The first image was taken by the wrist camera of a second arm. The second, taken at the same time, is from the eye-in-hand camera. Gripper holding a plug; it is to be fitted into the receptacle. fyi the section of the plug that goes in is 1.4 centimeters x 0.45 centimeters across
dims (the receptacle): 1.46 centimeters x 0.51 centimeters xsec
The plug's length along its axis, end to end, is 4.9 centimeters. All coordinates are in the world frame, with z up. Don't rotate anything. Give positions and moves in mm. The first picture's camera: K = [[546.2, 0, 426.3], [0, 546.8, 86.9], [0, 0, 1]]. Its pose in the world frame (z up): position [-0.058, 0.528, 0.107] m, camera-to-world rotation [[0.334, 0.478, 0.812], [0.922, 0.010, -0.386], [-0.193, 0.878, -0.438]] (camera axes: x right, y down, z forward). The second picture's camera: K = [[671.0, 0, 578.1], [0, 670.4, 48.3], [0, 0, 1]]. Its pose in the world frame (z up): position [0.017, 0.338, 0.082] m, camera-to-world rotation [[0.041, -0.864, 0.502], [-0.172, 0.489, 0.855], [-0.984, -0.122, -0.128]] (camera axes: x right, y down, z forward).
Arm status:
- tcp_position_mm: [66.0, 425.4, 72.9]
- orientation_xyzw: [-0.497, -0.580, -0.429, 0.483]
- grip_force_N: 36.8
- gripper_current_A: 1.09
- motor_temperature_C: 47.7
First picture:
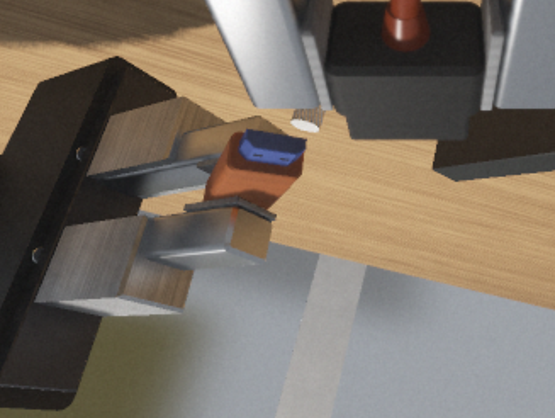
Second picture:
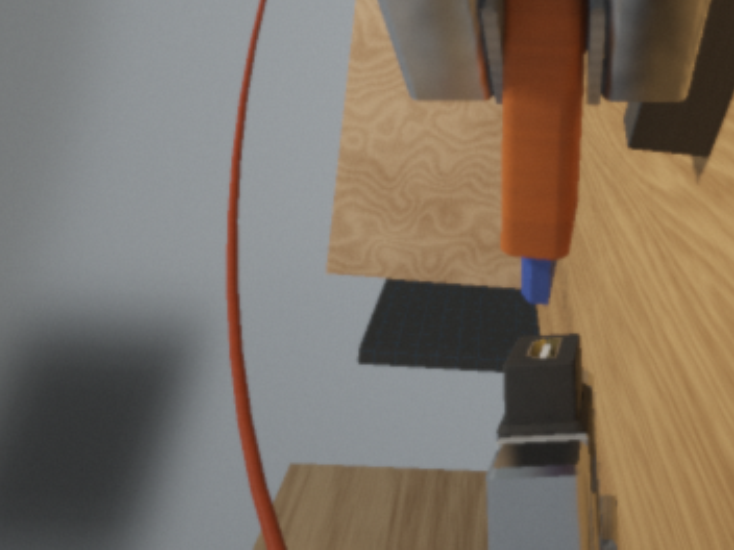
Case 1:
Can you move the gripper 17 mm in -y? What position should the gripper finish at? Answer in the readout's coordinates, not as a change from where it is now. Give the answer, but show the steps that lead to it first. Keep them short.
Now at [66.0, 425.4, 72.9]
Move by [0.0, -17.0, 0.0]
x: 66.0 + 0.0 = 66.0
y: 425.4 - 17.0 = 408.4
z: 72.9 + 0.0 = 72.9
So: [66.0, 408.4, 72.9]

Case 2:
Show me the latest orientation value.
[-0.497, -0.580, -0.429, 0.483]
